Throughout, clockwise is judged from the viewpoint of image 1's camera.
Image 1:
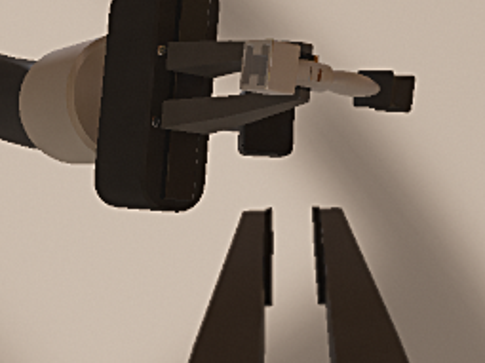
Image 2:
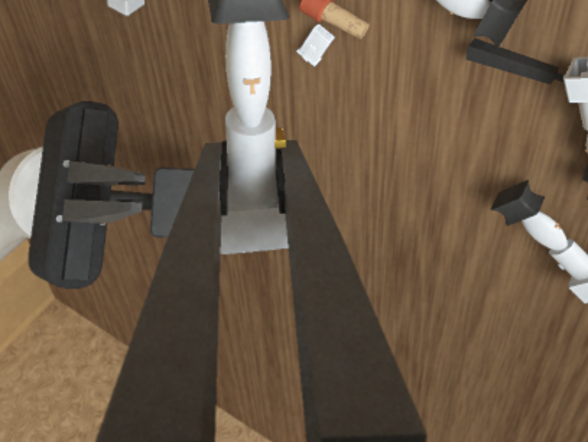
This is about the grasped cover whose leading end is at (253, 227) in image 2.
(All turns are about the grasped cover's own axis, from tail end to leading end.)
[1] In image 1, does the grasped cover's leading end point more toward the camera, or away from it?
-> Toward
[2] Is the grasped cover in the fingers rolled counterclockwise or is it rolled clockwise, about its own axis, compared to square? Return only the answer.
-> Clockwise
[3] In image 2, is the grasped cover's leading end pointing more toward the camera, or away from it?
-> Away
